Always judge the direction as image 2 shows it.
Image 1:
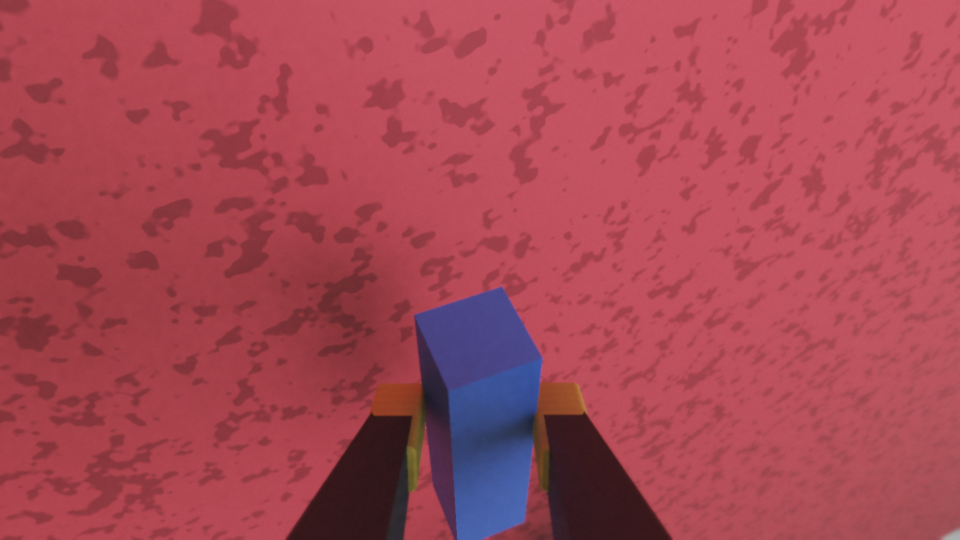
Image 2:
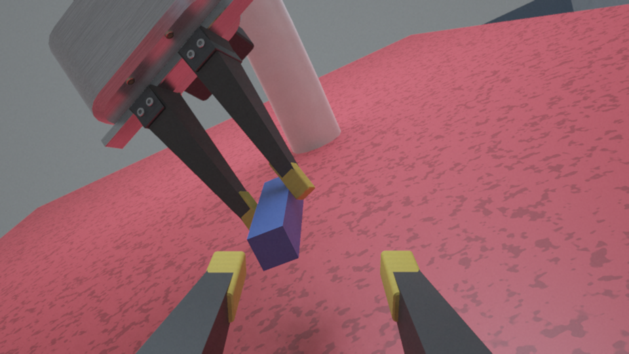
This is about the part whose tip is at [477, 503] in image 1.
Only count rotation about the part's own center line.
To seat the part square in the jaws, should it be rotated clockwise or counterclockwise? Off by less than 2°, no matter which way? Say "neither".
Counterclockwise

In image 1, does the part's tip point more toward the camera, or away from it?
Away
